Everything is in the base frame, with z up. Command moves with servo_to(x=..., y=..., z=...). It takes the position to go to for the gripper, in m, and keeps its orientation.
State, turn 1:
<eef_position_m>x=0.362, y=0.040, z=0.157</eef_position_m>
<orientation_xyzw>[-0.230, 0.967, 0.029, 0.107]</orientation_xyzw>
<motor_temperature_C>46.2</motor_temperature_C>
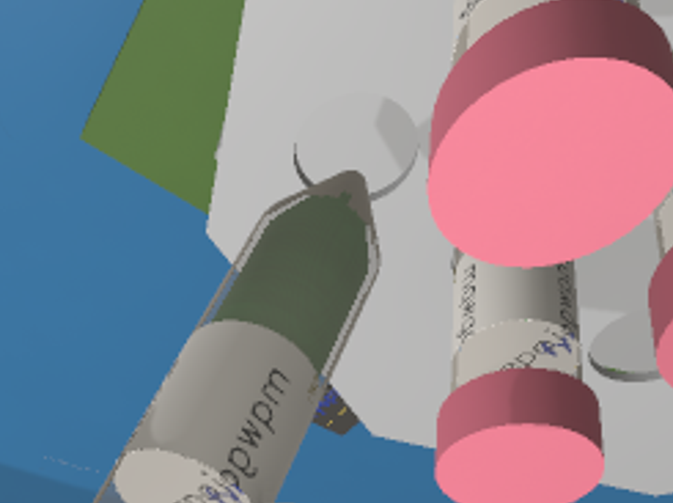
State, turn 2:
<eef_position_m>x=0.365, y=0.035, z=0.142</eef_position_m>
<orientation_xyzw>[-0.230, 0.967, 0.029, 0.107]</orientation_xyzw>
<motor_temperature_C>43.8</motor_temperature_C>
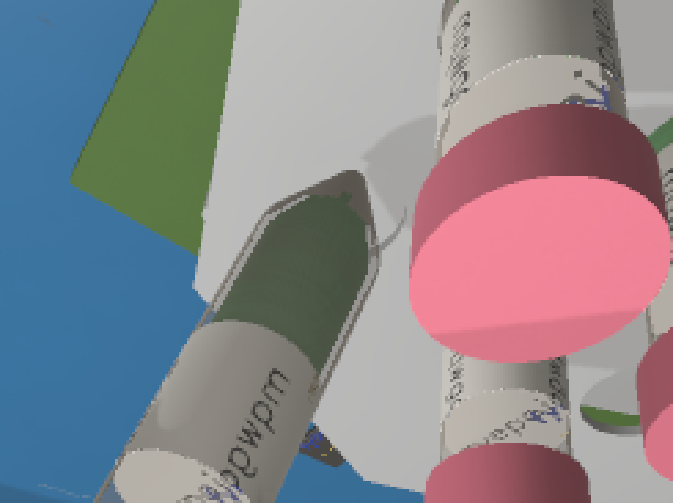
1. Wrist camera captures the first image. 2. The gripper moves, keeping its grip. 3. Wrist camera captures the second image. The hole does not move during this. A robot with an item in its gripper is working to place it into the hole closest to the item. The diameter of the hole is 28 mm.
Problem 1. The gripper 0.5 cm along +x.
servo_to(x=0.370, y=0.035, z=0.142)
